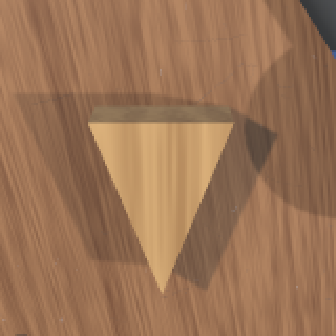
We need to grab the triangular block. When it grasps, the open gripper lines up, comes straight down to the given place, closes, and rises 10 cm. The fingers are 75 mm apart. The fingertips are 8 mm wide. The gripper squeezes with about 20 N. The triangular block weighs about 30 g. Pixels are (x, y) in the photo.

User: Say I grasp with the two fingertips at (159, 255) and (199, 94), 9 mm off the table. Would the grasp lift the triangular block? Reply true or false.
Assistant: false
